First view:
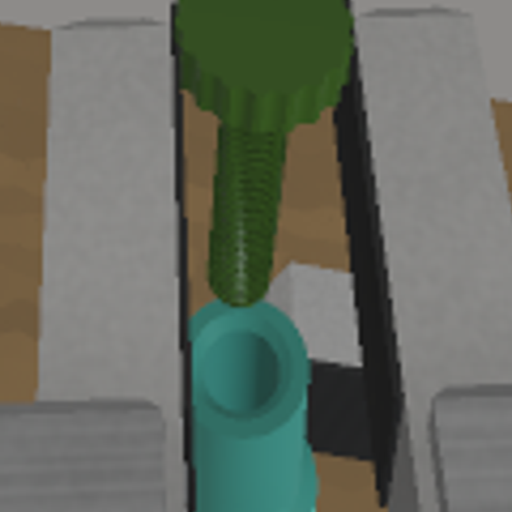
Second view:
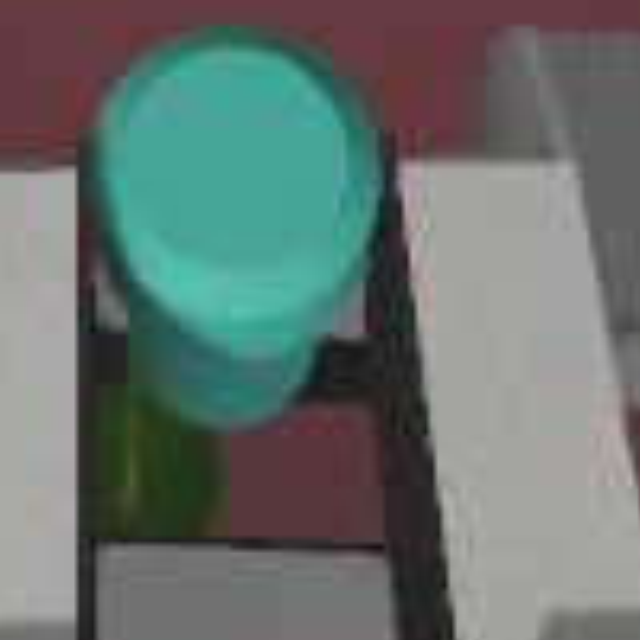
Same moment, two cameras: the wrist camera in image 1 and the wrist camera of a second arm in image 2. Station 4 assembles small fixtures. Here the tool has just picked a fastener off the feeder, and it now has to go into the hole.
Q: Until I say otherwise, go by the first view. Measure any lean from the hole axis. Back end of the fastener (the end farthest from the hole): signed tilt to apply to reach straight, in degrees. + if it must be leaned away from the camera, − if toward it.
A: -5.3°
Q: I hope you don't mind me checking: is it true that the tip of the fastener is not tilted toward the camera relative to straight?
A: No
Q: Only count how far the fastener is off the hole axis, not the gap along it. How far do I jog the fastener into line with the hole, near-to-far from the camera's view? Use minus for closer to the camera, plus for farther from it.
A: -2.9 mm
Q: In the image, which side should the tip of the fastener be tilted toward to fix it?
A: Right
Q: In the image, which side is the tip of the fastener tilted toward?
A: Left
